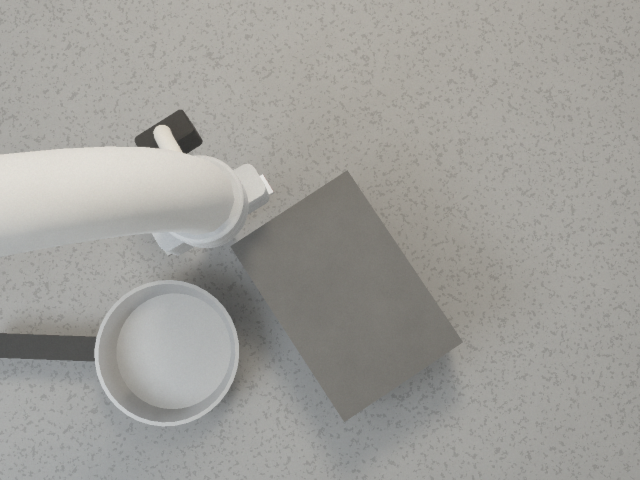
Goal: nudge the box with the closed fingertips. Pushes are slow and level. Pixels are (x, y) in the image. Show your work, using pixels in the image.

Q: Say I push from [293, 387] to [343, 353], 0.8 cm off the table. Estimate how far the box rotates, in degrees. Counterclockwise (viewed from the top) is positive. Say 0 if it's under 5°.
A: Center of mass: [344, 295]
Looking along the push, its line passes 4.5 cm right of the center of mass.
Pushing on the right turns it counterclockwise.
Answer: 21
